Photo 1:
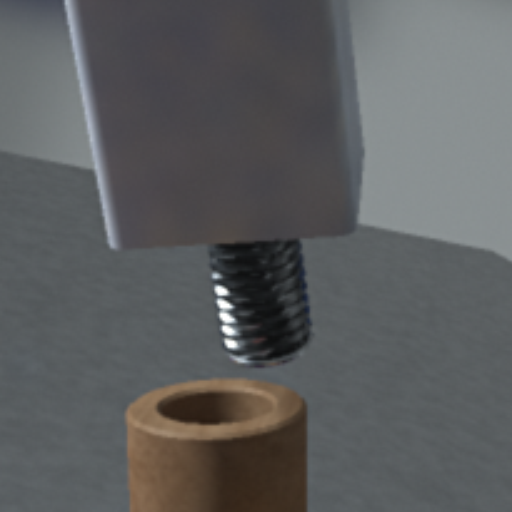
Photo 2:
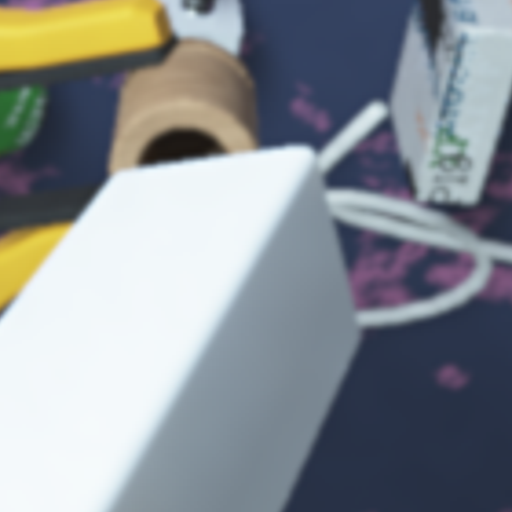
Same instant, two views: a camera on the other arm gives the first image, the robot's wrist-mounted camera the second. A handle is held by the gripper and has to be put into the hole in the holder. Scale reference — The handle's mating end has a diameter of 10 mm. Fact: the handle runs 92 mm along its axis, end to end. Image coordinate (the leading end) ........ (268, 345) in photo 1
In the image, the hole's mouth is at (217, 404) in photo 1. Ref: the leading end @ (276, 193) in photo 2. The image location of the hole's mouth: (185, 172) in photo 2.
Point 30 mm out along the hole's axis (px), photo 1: (210, 105)
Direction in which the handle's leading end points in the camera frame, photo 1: [0.07, 0.90, 0.43]
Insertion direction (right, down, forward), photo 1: [-0.01, 0.98, 0.17]
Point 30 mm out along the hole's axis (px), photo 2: (180, 291)
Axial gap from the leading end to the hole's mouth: 3.4 mm
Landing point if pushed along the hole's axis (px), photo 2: (275, 181)
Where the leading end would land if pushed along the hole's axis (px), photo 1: (269, 375)

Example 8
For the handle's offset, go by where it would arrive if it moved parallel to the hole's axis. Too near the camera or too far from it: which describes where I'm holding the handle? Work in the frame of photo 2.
Too far from it.

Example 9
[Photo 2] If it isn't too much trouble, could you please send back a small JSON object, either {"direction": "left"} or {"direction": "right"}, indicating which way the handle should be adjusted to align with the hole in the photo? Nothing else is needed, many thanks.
{"direction": "left"}

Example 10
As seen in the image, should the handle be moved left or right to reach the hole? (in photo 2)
Left

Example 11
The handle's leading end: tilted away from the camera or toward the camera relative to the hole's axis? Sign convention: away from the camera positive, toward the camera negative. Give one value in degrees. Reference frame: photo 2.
1

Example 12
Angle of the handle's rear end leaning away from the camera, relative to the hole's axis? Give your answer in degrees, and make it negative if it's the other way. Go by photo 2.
-1

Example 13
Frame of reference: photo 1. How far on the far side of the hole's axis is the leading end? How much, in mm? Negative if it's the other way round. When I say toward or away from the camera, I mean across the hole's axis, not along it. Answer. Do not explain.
9.3
